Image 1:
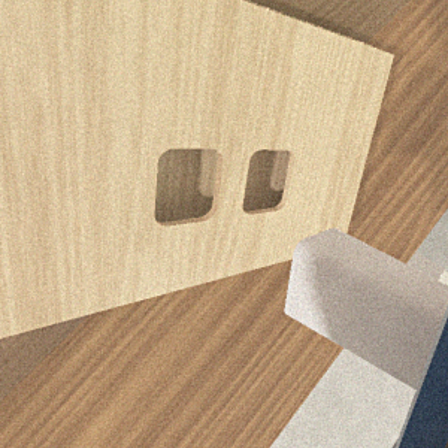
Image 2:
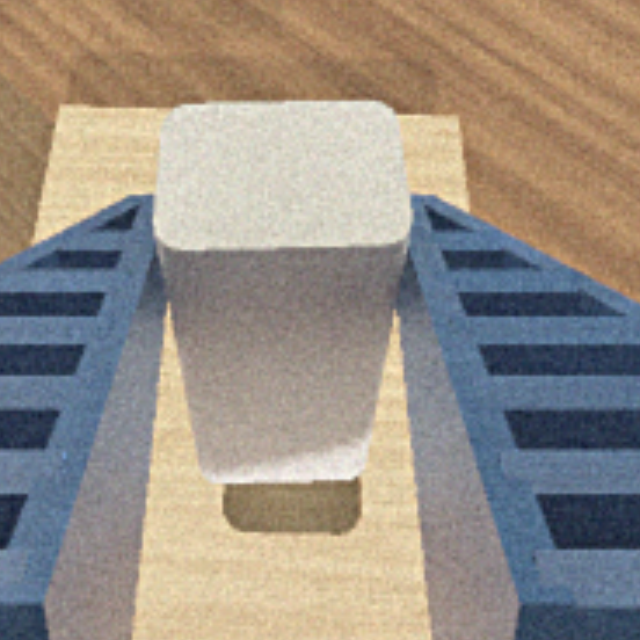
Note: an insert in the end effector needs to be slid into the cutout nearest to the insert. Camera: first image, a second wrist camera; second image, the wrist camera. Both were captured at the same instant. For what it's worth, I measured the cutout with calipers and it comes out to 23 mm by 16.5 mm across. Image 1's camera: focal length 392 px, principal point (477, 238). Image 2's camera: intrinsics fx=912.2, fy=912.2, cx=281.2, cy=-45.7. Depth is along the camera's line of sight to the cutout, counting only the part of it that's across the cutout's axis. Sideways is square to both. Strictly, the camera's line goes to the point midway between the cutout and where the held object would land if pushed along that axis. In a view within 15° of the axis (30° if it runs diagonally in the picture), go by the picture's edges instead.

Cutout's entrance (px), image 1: (190, 187)
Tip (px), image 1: (311, 270)
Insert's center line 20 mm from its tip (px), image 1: (383, 310)
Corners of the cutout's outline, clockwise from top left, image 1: (158, 148), (224, 149), (216, 219), (153, 228)
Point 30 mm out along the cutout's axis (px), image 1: (260, 237)
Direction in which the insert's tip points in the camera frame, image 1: [-0.88, -0.42, 0.20]
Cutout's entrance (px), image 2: (292, 475)
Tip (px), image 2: (281, 420)
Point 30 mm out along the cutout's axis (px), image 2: (297, 437)
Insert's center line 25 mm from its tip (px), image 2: (281, 331)
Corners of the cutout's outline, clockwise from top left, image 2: (226, 420), (359, 423), (362, 535), (220, 531)
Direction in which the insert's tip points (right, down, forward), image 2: [0.00, 0.72, 0.69]
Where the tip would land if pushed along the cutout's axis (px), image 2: (276, 490)
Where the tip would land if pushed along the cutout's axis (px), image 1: (182, 179)
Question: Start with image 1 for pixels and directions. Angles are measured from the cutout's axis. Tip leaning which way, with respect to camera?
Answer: Toward the camera.
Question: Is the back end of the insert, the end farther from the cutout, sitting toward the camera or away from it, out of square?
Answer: Away from it
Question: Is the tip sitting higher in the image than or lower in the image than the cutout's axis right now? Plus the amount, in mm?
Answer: 0.5 mm higher
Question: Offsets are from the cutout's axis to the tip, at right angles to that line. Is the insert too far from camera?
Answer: No
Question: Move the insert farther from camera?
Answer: Yes
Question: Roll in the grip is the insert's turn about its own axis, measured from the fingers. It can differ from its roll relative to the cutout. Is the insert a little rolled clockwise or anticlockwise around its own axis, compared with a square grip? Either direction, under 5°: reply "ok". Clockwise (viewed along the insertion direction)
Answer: ok
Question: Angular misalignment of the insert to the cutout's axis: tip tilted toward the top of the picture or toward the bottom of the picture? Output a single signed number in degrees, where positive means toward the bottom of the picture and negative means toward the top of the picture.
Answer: +6
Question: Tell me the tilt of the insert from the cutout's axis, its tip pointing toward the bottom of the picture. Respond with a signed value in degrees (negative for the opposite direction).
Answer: +6
